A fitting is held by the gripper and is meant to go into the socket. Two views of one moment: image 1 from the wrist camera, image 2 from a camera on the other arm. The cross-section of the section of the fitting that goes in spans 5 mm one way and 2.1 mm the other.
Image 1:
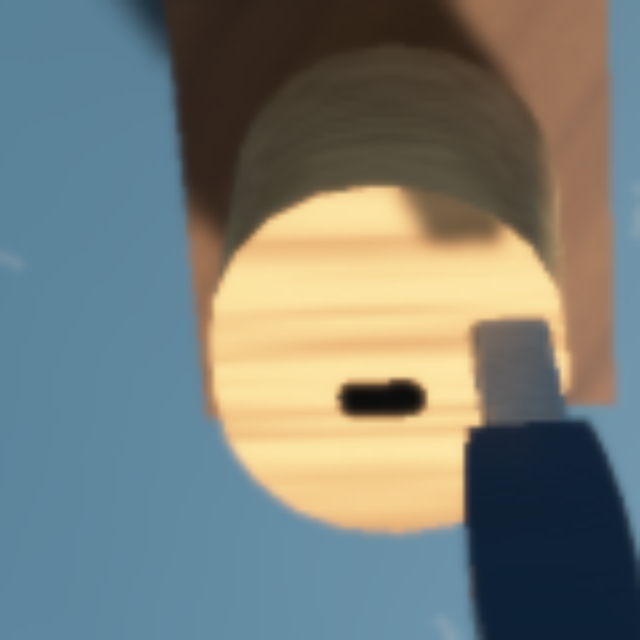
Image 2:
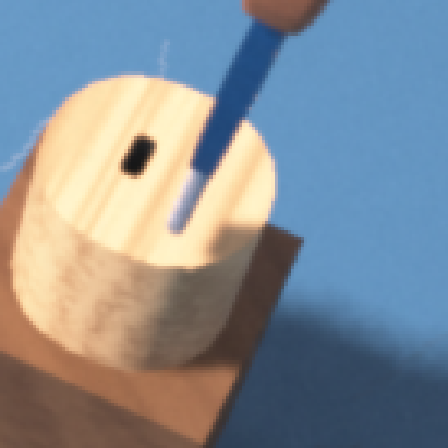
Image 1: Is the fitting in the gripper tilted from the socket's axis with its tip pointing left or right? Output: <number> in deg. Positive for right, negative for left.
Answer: -4
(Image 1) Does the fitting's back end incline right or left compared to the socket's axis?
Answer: Right
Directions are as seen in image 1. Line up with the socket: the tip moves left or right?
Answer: Left
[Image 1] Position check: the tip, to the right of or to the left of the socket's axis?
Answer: Right
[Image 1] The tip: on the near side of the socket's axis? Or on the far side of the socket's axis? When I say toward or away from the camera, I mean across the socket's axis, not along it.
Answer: Near side
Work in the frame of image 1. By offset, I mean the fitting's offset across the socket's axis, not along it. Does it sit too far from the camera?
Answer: No.
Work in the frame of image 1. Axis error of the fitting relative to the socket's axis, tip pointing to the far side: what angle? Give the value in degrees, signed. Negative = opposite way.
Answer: 4
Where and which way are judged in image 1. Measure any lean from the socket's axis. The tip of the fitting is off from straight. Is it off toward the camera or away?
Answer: away
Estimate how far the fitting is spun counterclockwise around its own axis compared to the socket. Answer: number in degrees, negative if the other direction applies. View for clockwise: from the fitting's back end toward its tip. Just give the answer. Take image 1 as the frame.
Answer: 0
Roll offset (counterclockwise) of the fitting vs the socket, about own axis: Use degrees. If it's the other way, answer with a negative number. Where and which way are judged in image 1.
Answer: 0
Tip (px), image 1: (508, 333)
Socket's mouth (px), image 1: (382, 399)
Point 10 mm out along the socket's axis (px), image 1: (376, 479)
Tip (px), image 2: (181, 215)
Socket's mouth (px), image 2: (138, 156)
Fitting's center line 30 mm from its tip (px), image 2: (249, 69)
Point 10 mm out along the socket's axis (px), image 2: (154, 102)
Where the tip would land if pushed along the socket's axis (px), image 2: (171, 244)
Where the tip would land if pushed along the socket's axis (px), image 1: (508, 291)
